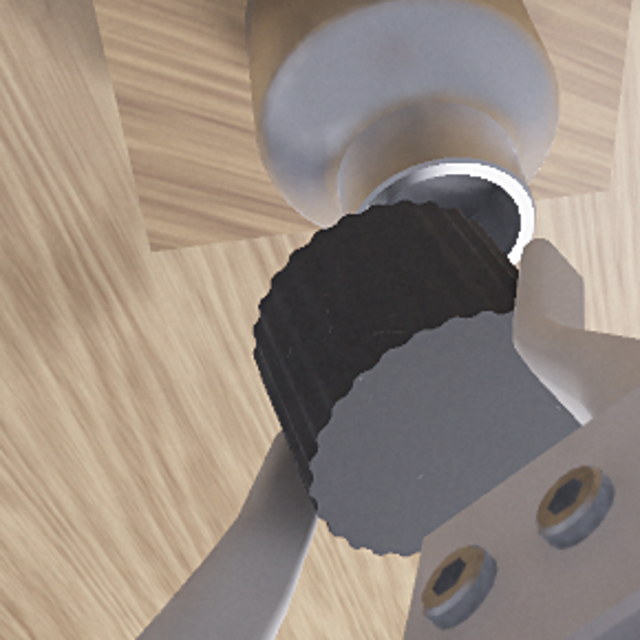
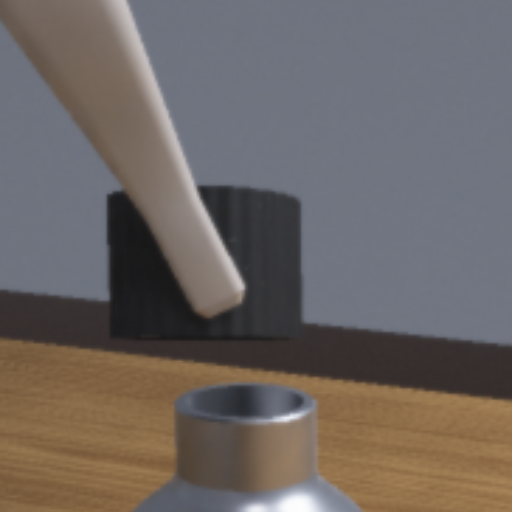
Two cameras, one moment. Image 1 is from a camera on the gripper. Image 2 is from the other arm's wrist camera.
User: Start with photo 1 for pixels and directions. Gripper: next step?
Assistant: Swing the grasped piece's rear end 13° to the left and 7° away from the viewer, pivoting on its leading end. Move the grasped piece 10.4 mm to the right and 2.1 mm away from the viewer. Then slide it straight on.
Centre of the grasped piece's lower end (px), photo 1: (385, 315)
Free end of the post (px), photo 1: (445, 235)
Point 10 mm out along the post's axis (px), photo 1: (459, 284)
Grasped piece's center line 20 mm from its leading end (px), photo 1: (443, 412)
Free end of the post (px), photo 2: (245, 400)
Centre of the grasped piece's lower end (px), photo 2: (208, 338)
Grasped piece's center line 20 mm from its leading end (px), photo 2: (205, 226)
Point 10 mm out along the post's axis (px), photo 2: (245, 349)
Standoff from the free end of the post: 14.0 mm
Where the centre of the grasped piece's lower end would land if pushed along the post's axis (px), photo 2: (209, 412)
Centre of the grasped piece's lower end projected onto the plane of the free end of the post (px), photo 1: (370, 243)
